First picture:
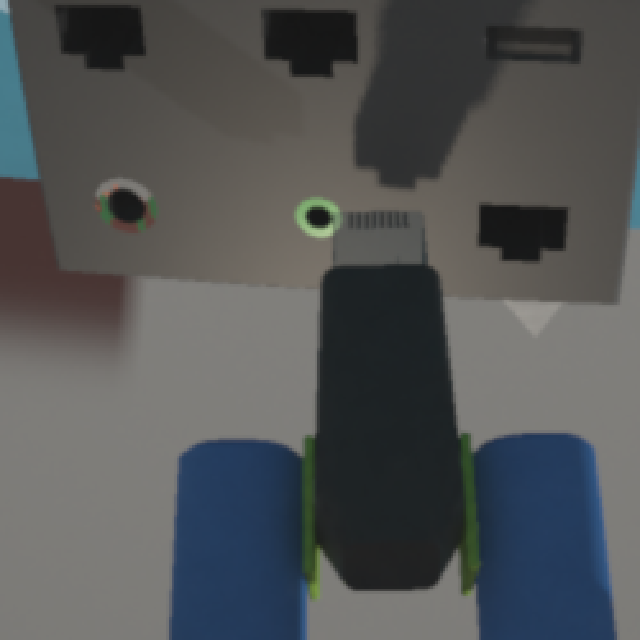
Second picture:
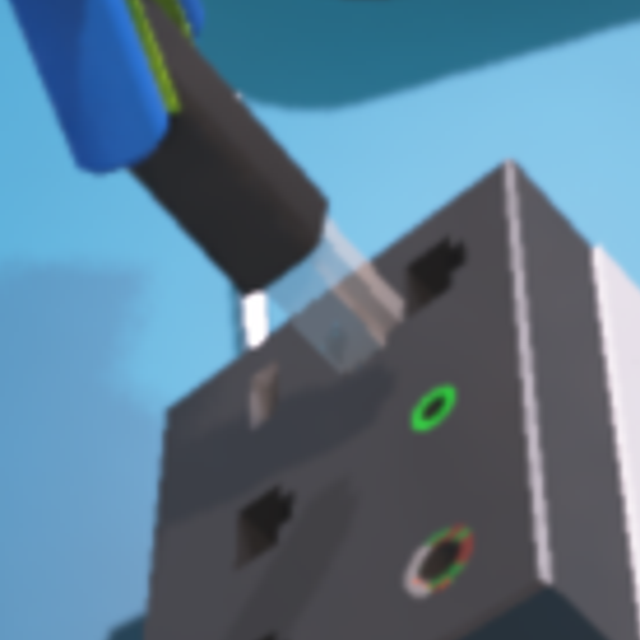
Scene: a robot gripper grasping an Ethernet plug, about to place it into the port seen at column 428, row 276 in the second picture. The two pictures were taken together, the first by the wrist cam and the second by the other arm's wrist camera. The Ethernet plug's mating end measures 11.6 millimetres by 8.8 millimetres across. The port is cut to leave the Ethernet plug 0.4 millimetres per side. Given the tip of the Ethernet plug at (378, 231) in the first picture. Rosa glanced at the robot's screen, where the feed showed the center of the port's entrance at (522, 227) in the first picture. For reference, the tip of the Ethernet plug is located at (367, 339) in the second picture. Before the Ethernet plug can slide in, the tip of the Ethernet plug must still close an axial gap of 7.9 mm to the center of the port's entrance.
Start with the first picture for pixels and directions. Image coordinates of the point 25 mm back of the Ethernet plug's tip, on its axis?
(383, 357)
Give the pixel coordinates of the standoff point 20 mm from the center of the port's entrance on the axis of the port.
(522, 319)
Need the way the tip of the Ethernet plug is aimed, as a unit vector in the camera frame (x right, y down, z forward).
[-0.03, -0.50, 0.87]
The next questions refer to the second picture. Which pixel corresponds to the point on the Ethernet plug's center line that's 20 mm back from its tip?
(262, 221)
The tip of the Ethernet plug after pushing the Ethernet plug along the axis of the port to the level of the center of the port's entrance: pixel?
(408, 379)
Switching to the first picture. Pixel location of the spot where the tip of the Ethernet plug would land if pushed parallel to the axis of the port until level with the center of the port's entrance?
(384, 198)
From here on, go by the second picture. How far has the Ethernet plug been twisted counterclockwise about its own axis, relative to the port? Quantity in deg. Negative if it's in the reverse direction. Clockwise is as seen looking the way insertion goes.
-0.4
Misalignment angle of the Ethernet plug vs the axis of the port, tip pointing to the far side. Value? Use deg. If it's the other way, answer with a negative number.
-7.2
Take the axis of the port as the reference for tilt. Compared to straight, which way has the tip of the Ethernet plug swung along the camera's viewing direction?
Toward the camera
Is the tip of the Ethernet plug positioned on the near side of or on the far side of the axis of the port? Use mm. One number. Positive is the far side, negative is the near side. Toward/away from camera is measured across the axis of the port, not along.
-16.4
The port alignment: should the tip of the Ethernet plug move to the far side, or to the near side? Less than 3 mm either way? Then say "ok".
Far side
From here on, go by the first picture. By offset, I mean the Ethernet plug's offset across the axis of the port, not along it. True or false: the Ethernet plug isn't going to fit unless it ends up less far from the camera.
False
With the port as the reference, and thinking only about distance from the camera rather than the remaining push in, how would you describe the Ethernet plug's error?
Closer to the camera than the target
